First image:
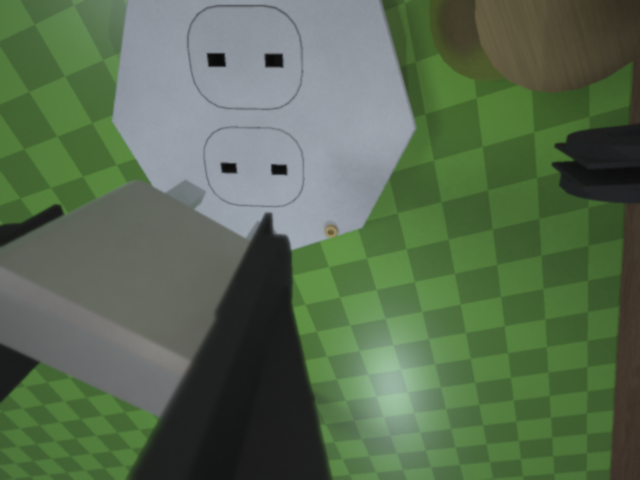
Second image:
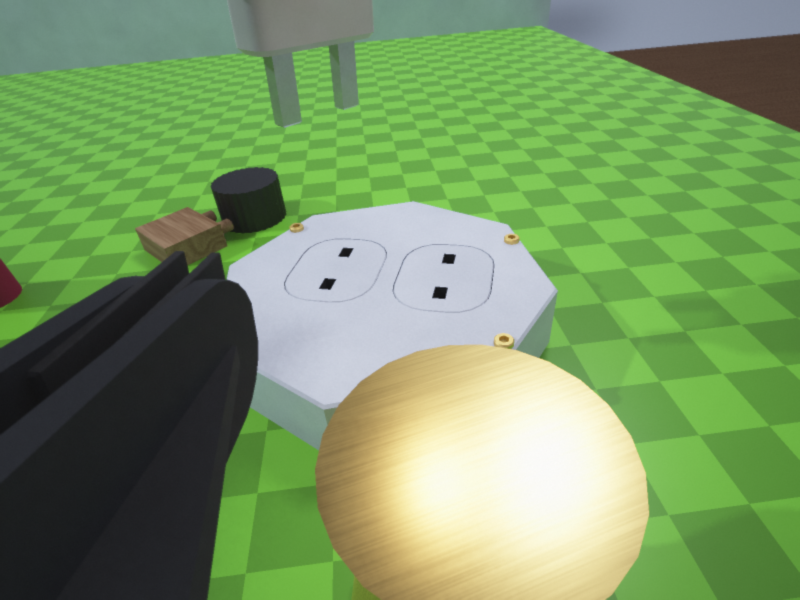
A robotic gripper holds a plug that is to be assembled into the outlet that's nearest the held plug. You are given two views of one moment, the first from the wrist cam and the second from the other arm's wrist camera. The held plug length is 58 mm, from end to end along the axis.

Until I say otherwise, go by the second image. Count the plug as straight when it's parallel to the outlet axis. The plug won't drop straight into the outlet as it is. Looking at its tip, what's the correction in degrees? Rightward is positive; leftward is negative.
+2°

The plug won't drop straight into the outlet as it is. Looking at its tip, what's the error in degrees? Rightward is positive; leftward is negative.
-2°

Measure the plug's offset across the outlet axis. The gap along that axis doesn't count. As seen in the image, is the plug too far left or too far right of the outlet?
Too far right

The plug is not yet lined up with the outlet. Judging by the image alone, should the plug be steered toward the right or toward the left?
Toward the left

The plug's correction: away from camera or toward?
Away from the camera.

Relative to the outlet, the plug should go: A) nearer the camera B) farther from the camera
B
